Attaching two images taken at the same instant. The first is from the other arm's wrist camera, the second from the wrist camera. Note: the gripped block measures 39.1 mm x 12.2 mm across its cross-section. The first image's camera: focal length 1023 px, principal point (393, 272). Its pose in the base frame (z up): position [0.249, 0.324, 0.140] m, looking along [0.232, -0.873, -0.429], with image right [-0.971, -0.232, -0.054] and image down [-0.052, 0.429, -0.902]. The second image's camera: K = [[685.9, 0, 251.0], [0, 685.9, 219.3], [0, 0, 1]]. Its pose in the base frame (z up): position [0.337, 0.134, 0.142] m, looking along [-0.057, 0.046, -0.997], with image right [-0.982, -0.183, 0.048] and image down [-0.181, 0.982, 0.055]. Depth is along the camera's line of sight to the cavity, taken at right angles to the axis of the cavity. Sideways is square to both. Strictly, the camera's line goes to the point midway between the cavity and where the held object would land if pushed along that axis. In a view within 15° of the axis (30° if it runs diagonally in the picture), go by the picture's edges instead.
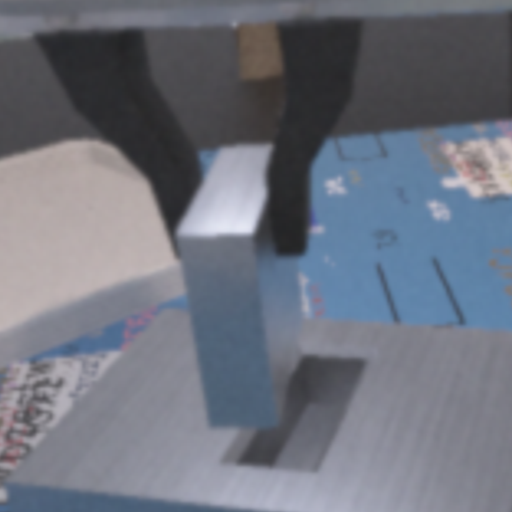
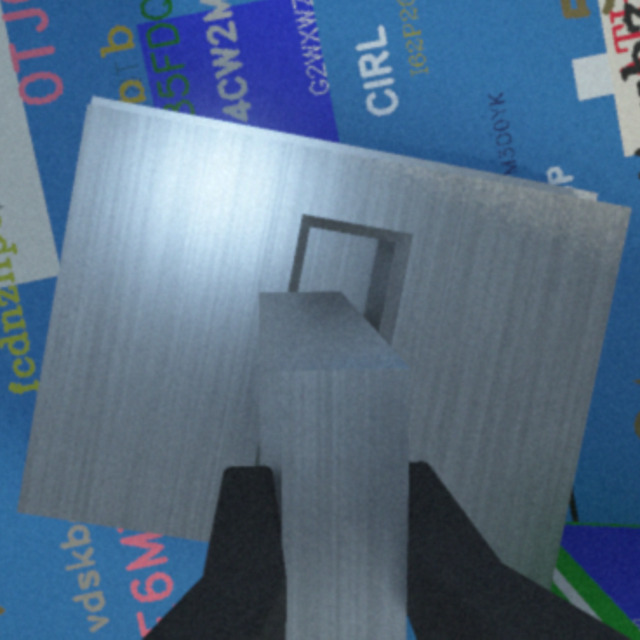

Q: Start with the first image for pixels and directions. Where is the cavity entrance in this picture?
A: (305, 400)

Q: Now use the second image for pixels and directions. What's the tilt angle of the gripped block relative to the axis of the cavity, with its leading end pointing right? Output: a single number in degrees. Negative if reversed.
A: +1

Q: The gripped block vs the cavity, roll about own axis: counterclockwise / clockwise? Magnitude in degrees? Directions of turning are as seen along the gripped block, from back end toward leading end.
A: 11° counterclockwise

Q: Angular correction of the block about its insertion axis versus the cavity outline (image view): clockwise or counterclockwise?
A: clockwise

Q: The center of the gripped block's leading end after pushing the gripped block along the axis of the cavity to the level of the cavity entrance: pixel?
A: (291, 395)

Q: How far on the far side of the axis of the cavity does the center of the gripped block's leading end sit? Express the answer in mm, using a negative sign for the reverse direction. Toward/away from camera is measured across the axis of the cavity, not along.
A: +2.7

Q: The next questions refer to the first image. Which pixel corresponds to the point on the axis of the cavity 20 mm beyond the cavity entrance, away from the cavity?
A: (296, 312)

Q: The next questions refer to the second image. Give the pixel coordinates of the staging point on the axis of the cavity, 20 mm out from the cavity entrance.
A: (355, 395)

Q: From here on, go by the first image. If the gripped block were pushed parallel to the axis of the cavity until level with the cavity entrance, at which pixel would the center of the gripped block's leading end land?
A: (267, 418)

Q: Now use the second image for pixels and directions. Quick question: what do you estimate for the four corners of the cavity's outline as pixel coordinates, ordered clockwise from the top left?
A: (311, 227), (399, 243), (351, 485), (265, 471)

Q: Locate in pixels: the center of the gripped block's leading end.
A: (299, 419)

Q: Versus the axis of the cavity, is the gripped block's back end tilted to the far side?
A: yes

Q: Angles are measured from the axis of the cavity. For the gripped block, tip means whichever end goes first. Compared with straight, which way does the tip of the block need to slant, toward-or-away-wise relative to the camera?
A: Away from the camera

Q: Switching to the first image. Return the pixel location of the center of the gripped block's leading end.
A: (260, 367)

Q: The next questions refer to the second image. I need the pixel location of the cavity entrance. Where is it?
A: (332, 358)

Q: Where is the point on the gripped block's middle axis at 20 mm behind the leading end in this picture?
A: (318, 482)

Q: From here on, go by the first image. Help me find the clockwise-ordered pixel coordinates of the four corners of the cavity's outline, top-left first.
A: (302, 346), (368, 351), (309, 465), (232, 458)

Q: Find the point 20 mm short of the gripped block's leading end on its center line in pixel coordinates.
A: (248, 274)

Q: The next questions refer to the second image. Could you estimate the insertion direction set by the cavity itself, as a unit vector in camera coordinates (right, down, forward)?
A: [-0.05, -0.06, 1.00]

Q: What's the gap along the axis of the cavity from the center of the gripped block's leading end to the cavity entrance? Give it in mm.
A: 11.6 mm

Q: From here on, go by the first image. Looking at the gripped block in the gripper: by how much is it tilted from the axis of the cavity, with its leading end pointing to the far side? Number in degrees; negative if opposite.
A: +2

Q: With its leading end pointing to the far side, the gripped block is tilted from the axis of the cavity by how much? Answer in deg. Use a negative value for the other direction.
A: +2
